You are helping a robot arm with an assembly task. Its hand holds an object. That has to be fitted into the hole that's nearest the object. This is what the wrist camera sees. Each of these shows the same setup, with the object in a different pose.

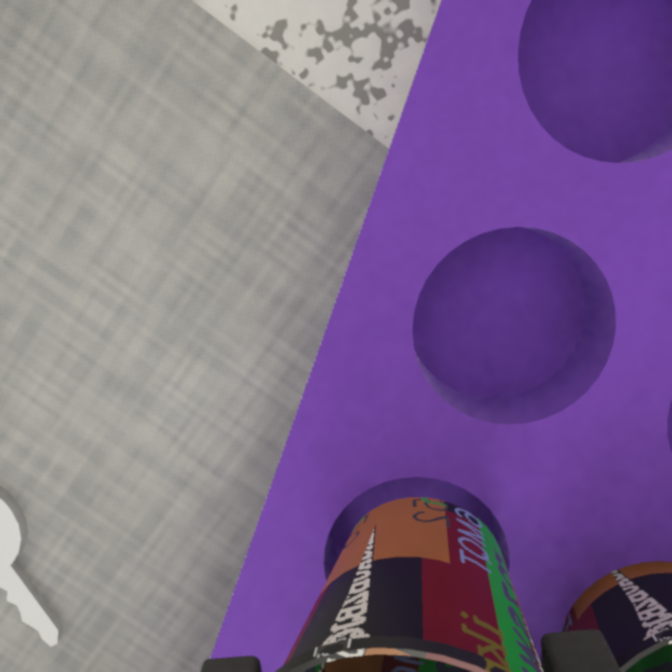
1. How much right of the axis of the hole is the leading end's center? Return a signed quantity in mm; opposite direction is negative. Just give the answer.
1.5

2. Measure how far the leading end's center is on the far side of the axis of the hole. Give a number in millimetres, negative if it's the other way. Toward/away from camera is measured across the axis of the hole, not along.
-2.9
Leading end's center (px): (423, 563)
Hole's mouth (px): (415, 563)
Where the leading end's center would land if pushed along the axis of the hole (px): (421, 550)
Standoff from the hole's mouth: 5.0 mm

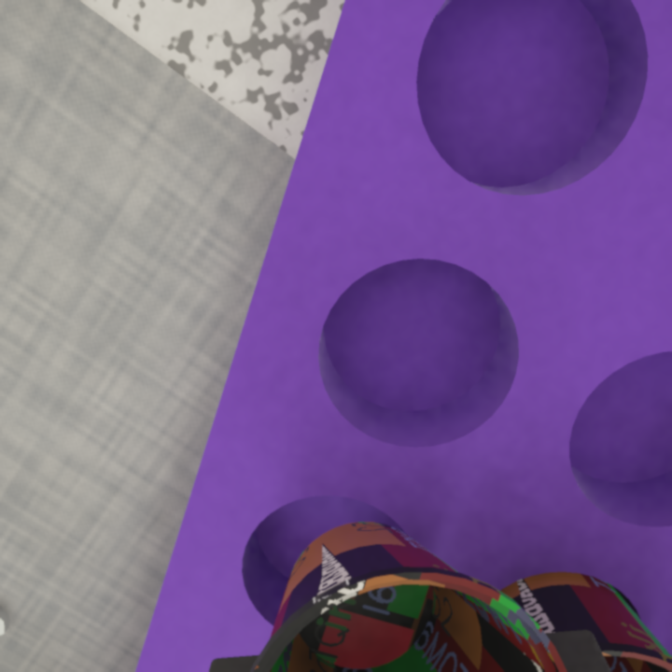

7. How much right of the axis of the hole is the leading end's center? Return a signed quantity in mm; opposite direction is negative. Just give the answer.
7.2

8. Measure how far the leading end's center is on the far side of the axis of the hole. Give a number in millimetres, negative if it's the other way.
-1.6
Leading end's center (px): (362, 596)
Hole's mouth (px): (329, 573)
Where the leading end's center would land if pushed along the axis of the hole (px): (362, 569)
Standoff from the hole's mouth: 8.9 mm

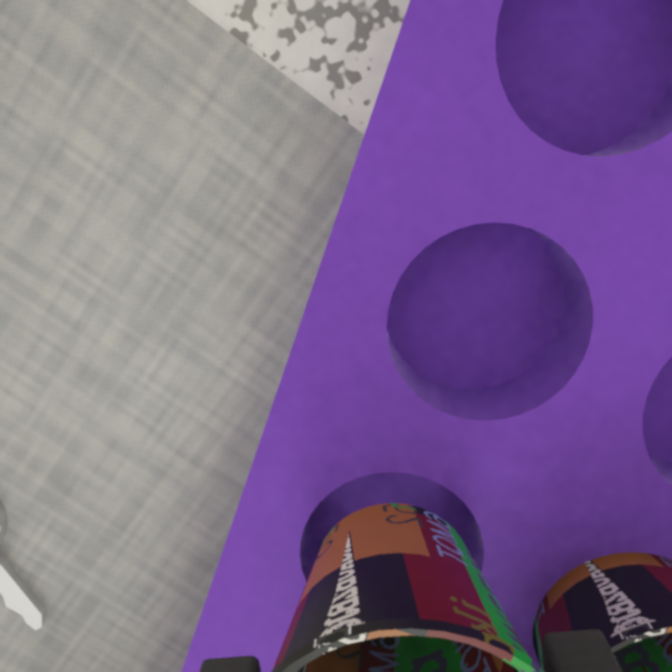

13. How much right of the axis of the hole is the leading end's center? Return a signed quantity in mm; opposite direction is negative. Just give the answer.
0.0

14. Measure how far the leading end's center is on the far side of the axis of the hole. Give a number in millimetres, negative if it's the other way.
0.0
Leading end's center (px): (392, 571)
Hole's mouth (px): (391, 555)
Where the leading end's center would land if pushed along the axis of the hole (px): (391, 555)
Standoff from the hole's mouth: 5.7 mm

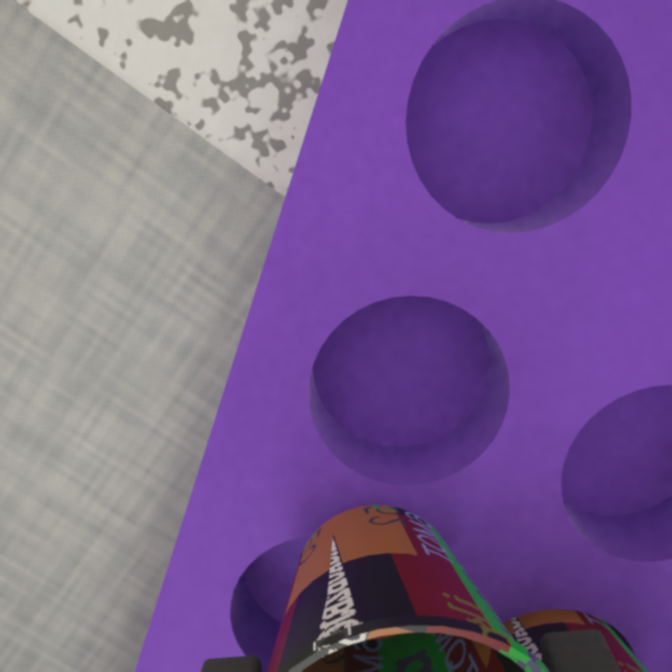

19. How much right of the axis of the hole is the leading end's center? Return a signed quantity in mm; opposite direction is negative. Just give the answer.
11.4

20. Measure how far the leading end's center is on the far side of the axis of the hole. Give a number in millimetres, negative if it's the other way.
-12.7
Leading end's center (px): (374, 574)
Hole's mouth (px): (320, 616)
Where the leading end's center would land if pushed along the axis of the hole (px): (373, 564)
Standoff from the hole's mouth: 3.4 mm

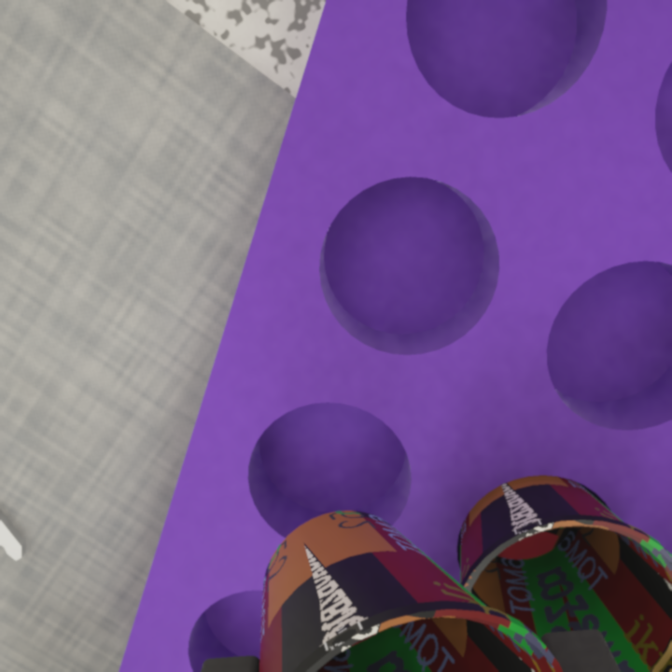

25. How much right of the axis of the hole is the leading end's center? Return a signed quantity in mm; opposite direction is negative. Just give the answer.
3.9

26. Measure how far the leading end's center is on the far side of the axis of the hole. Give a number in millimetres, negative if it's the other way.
9.6
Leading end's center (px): (339, 581)
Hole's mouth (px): (329, 479)
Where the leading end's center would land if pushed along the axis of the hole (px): (342, 515)
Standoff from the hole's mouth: 25.8 mm
